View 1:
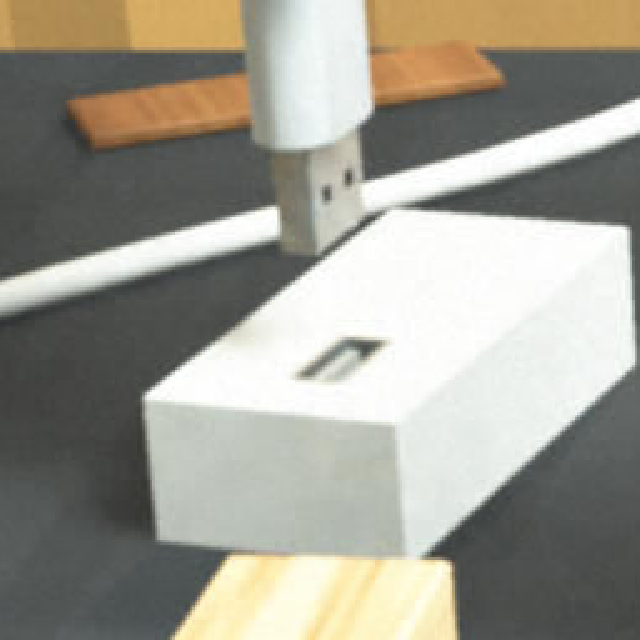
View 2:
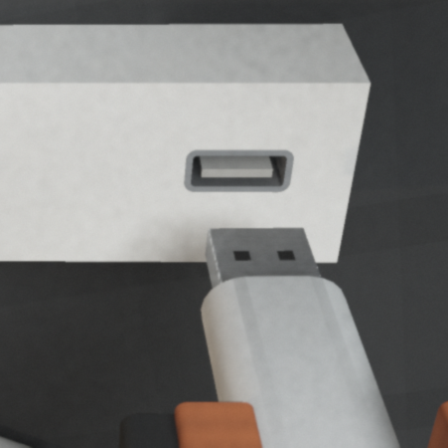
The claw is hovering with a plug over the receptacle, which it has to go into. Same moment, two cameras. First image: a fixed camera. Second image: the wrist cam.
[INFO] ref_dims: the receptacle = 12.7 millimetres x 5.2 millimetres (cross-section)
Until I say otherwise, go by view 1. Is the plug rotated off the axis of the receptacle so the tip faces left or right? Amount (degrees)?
Right, 0.5°
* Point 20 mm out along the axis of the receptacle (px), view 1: [326, 182]
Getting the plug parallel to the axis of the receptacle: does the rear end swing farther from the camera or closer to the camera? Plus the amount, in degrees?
Farther, 1.1°
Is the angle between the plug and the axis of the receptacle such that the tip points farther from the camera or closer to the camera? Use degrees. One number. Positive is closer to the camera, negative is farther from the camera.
-1.1
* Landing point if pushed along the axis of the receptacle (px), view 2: [237, 176]
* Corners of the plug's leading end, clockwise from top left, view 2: [207, 227], [304, 226], [299, 254], [204, 255]
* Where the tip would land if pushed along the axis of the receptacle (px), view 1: [333, 359]
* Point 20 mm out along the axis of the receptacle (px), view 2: [262, 265]
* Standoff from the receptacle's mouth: 14.1 mm
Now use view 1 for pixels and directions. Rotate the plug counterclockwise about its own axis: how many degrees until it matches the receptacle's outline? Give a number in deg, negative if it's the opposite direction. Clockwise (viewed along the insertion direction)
0.0
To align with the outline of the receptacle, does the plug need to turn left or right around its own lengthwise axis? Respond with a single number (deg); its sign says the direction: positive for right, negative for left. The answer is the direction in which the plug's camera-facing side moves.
0.0
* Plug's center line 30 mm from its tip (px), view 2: [305, 422]
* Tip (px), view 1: [323, 235]
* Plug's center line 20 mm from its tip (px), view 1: [307, 55]
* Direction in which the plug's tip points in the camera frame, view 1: [0.09, 0.89, 0.44]
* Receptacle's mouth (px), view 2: [238, 171]
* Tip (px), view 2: [253, 240]
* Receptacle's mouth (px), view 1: [341, 359]
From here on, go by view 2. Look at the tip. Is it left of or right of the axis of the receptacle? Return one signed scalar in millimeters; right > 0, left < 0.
-0.2
